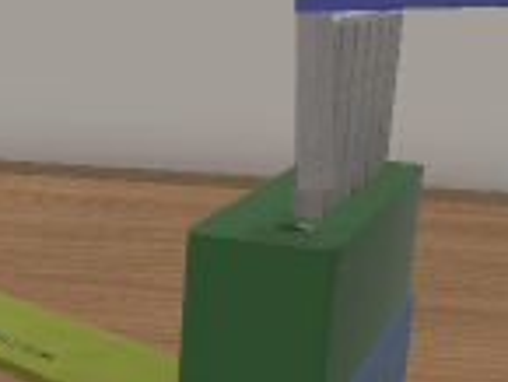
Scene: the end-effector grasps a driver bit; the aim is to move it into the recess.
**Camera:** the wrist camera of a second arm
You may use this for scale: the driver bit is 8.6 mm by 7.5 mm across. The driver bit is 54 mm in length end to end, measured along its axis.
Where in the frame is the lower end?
(314, 191)

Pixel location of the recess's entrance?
(292, 226)

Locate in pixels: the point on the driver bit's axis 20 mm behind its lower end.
(314, 97)

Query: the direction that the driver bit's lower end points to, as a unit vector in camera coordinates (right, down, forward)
[0.04, 0.97, 0.22]

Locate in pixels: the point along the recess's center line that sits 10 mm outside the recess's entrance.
(296, 182)

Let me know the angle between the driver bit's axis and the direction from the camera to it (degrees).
83

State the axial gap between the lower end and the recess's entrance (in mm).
9.5

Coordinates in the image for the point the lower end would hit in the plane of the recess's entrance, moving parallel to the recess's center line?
(310, 234)

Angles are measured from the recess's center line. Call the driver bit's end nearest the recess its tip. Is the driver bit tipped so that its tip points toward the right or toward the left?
Its tip points toward the right.

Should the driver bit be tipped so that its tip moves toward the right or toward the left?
Its tip should move toward the left.

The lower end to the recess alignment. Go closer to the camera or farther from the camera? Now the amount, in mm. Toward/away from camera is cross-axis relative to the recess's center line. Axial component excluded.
Can't tell exactly from this view: probably between 2.0 mm closer and 14.0 mm farther. A closer look or another angle would help.

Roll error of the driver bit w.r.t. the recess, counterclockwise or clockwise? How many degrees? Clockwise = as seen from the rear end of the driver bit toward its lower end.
Hard to tell from this view: somewhere between 5° counterclockwise and 45° counterclockwise. A closer look or another angle would help.

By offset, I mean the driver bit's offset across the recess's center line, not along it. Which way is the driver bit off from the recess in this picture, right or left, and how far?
Right, 4.0 mm
